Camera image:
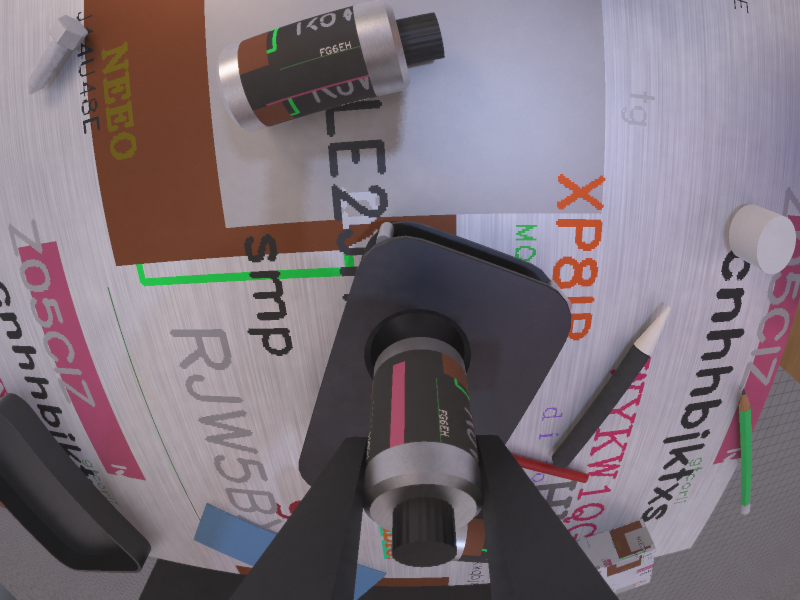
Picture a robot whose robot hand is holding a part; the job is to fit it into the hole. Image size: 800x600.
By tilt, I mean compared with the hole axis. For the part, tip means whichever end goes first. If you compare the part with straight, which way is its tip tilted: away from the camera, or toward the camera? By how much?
Toward the camera, 8 degrees

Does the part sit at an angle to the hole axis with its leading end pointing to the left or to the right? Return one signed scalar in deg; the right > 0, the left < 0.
-1

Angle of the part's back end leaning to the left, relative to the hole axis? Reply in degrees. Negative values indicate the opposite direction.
-1

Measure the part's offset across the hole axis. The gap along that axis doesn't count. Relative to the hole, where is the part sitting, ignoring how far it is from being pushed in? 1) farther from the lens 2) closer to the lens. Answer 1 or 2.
1

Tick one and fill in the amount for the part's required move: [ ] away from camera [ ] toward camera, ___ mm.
Toward camera, 1 mm
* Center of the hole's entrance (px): [417, 357]
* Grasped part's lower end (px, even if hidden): [419, 369]
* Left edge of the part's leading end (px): [380, 370]
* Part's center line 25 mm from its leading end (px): [421, 424]
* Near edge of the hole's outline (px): [417, 314]
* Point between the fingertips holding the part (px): [422, 443]
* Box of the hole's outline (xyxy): [370, 314, 465, 396]
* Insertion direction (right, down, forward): [0.03, -0.40, 0.92]
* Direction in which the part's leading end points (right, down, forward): [0.01, -0.53, 0.85]
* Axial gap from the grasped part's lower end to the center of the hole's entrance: 6 mm
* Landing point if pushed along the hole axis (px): [419, 360]
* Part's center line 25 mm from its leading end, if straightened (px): [419, 415]
